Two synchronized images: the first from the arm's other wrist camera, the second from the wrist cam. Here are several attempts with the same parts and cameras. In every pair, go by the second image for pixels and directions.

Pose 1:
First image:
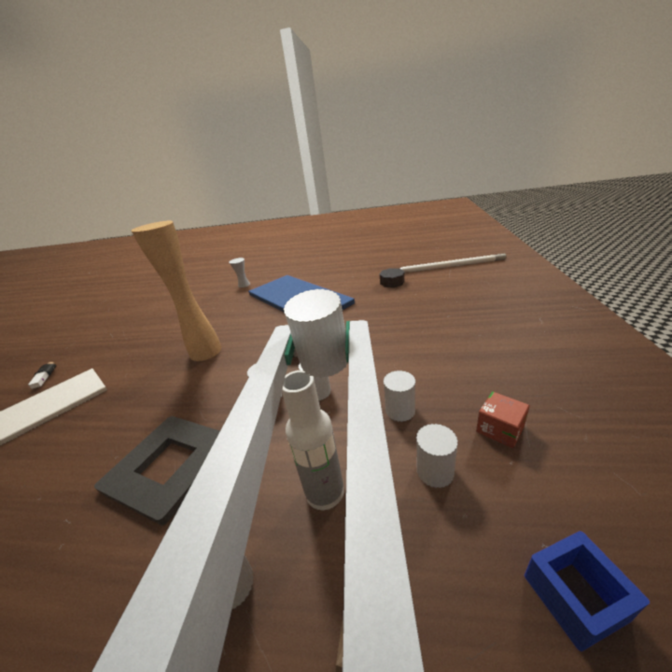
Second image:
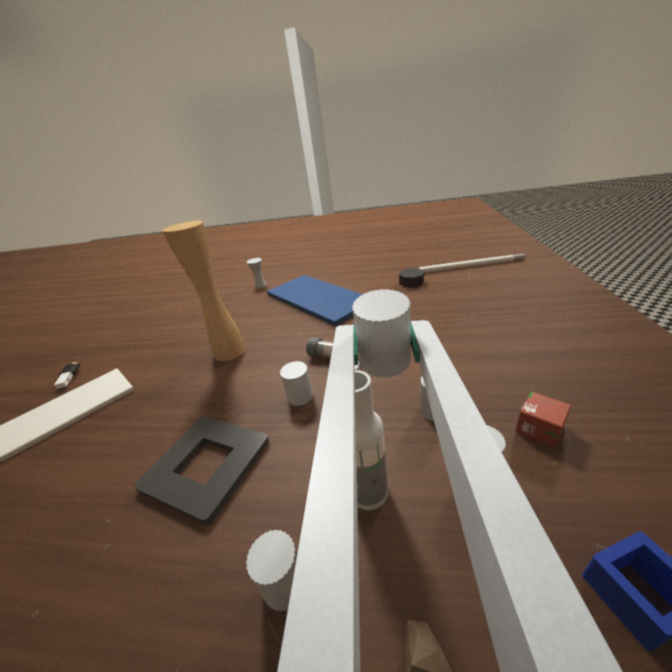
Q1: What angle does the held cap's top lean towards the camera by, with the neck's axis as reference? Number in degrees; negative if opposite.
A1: +5.8
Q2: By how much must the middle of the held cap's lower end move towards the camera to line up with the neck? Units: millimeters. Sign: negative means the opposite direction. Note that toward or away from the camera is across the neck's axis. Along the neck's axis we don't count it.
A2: -0.3
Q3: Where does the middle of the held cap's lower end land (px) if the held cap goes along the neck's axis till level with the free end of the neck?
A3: (386, 378)
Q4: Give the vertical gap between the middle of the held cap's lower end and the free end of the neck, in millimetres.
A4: 9.4 mm

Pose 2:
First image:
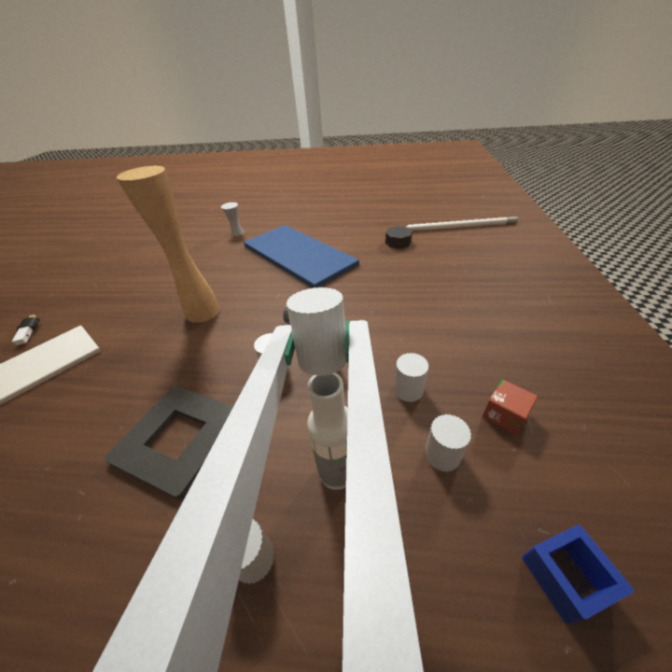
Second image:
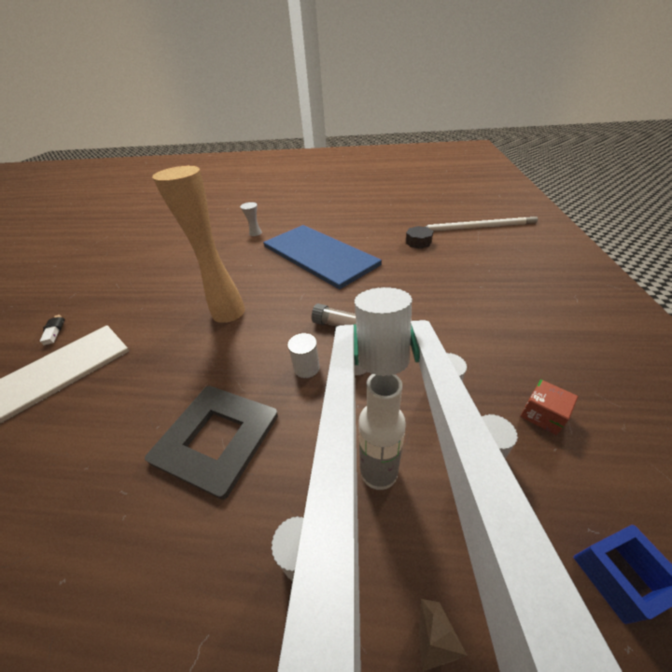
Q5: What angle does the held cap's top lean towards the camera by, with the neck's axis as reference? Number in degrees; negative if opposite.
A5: -10.3
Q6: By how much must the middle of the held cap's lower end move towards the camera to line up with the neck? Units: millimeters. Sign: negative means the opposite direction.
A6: +4.4
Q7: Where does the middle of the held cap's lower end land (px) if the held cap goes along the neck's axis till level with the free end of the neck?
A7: (383, 375)
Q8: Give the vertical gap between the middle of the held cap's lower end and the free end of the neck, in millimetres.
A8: 9.2 mm

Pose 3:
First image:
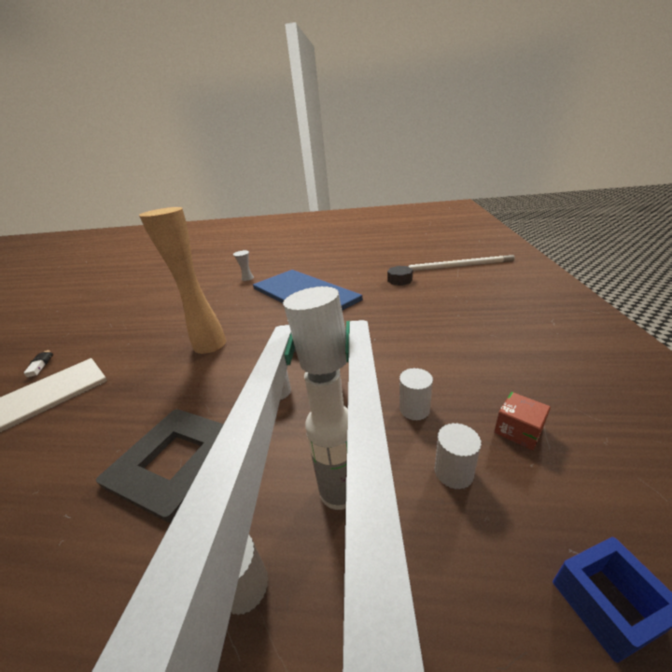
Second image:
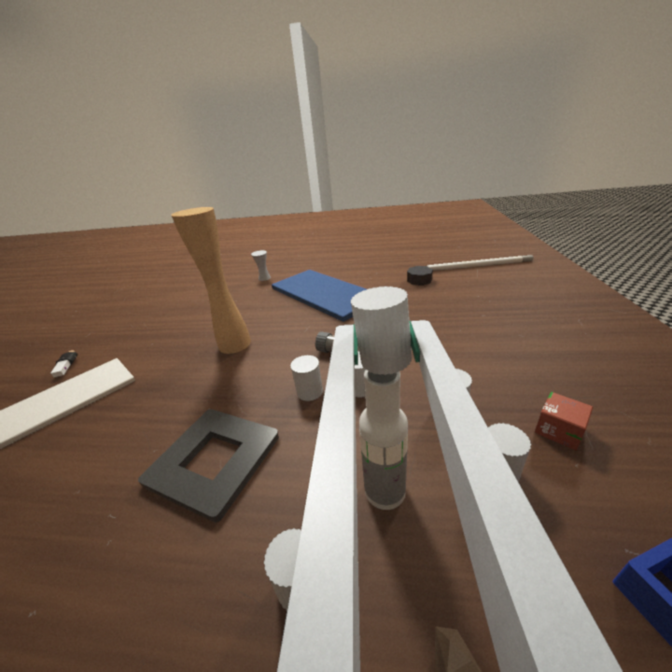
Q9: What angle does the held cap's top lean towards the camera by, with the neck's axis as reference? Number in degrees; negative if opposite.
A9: -3.0
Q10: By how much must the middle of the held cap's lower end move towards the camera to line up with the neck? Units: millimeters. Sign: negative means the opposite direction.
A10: +1.6
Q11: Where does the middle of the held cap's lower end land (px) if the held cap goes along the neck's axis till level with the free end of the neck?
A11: (386, 371)
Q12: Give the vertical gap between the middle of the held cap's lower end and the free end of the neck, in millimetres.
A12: 5.7 mm

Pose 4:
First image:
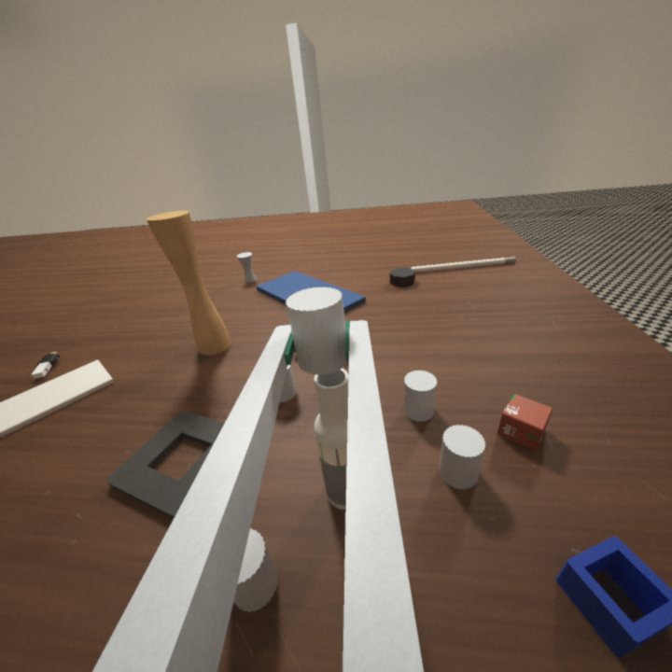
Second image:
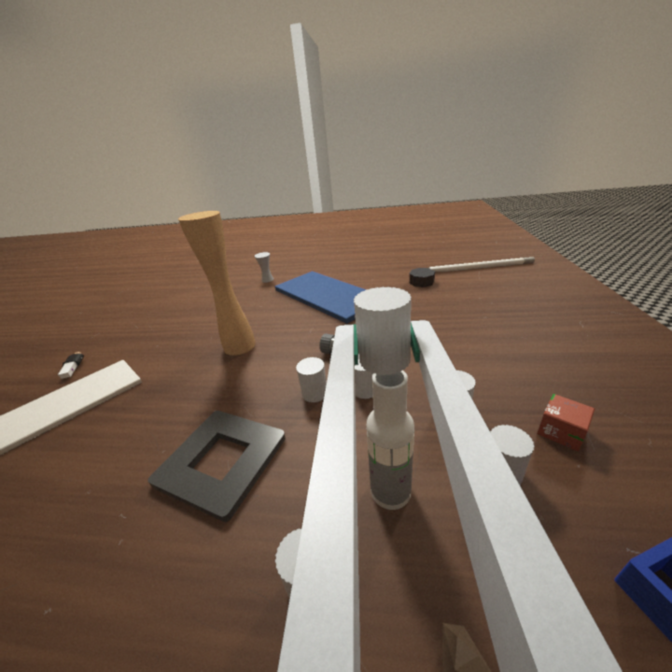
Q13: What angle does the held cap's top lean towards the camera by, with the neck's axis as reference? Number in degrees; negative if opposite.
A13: -1.8
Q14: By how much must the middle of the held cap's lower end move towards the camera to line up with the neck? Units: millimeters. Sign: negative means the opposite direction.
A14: -0.4
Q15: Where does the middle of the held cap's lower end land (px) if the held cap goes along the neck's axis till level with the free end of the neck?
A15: (384, 377)
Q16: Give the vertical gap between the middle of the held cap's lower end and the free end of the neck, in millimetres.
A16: 8.9 mm
